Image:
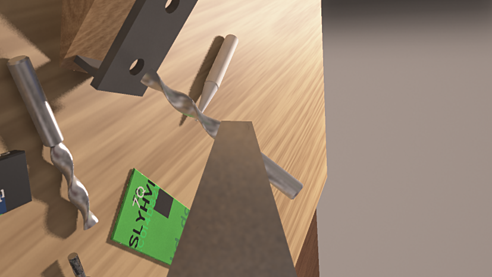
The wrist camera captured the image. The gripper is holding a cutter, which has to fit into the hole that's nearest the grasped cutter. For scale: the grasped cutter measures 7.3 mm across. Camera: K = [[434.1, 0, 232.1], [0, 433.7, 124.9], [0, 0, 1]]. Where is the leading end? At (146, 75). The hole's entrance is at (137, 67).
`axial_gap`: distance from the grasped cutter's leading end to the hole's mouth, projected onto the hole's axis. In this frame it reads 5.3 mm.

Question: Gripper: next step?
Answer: Tilt the cutter's tail end 9° towards the camera, pivoting on its leading end. Shift the cutter 1 mm towards the camera. Then slide it straight in.
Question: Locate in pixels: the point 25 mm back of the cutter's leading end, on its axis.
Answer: (194, 112)
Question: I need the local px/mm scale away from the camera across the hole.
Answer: 1.4
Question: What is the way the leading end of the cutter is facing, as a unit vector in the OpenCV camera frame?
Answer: [-0.78, -0.60, 0.17]
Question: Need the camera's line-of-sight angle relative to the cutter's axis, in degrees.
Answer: 67
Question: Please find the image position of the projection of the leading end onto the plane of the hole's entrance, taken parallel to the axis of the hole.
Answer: (137, 68)
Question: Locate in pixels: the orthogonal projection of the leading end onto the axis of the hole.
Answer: (146, 73)
